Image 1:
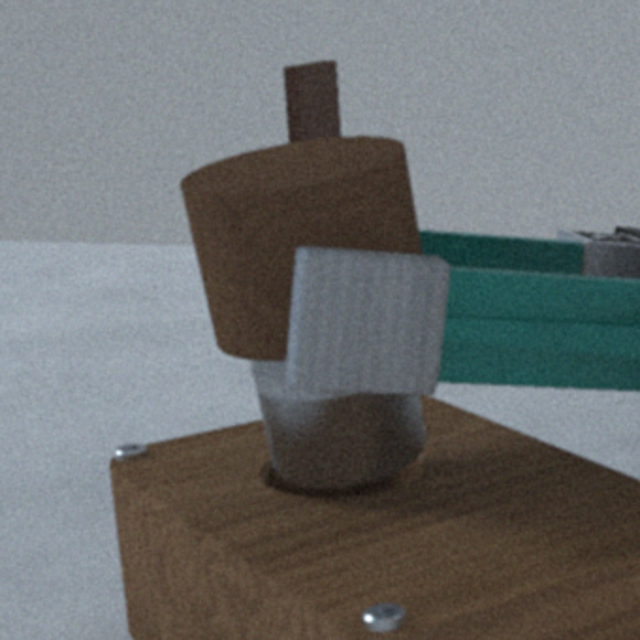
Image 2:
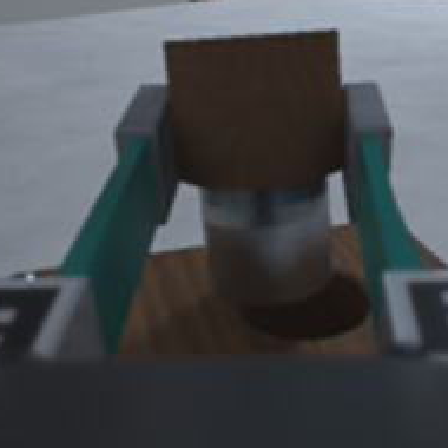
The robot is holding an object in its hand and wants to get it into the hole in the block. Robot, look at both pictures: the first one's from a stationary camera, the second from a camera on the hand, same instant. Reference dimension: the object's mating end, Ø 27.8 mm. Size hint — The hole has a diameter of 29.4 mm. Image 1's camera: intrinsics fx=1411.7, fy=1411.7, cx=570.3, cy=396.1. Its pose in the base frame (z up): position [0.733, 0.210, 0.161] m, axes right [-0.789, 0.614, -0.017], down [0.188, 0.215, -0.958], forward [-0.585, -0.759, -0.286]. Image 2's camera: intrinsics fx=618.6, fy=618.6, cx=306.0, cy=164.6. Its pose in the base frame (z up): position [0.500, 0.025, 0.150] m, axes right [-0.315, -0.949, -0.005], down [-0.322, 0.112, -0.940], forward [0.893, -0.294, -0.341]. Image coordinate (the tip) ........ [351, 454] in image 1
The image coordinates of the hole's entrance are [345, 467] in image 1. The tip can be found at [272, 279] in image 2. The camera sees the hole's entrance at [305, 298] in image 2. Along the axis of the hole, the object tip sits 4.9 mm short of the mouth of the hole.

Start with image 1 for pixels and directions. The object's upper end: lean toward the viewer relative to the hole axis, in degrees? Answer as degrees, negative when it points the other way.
5
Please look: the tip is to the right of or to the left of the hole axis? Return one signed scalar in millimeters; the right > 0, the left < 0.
1.3
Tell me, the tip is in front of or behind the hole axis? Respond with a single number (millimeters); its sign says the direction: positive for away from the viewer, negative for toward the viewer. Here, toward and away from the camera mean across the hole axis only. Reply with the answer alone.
-7.2
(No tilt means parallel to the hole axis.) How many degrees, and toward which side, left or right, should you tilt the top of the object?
7 degrees, right
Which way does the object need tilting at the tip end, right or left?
Left
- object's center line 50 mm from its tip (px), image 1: [298, 185]
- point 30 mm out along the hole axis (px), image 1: [334, 310]
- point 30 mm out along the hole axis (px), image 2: [304, 174]
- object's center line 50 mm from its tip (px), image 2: [252, 52]
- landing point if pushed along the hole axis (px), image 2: [272, 298]
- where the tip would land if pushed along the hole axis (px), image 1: [352, 480]
